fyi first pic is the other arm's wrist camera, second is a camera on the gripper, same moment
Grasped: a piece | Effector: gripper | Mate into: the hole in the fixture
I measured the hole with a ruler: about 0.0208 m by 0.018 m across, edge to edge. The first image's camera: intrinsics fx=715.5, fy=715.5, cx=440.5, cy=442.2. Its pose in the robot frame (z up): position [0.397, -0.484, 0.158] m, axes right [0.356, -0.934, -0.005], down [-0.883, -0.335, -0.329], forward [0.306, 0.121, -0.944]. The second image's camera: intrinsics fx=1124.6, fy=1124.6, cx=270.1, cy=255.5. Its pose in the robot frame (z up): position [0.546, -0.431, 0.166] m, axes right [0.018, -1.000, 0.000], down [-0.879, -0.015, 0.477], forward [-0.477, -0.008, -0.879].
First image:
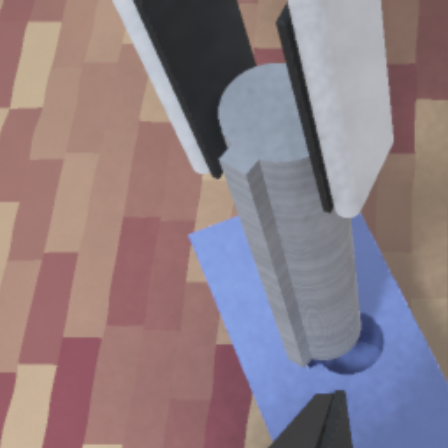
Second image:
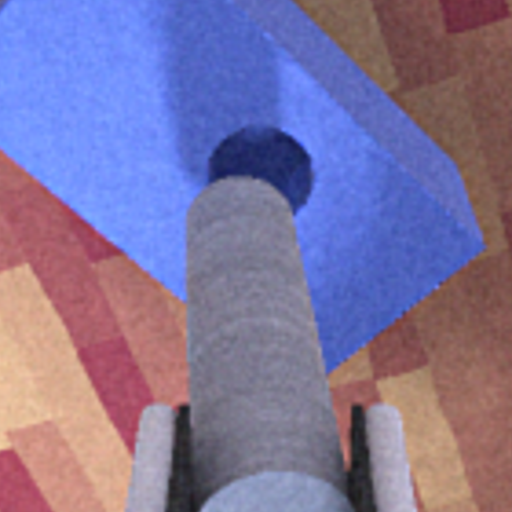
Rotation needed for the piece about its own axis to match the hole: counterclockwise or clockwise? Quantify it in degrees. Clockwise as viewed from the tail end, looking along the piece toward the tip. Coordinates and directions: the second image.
Clockwise, 34°
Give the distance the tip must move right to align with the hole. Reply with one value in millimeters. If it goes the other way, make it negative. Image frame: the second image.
3.2
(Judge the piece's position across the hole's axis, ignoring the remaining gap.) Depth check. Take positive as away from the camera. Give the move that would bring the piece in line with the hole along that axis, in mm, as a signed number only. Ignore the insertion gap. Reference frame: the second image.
-3.4
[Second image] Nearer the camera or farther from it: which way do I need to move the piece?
Nearer the camera.
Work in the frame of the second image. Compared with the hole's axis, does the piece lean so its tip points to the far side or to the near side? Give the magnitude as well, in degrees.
Near side, 1°
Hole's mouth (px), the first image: [348, 342]
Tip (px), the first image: [324, 326]
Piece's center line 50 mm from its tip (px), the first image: [297, 197]
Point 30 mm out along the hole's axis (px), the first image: [330, 278]
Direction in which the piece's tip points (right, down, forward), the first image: [-0.07, 0.29, 0.95]
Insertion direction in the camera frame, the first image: [0.00, 0.33, 0.94]
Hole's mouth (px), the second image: [260, 177]
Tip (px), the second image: [239, 226]
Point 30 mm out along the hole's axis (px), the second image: [258, 263]
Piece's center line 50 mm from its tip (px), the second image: [261, 417]
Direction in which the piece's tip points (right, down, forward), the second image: [-0.08, -0.49, 0.87]
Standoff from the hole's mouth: 12.0 mm
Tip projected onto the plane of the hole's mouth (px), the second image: [240, 194]
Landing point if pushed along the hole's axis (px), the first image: [331, 348]
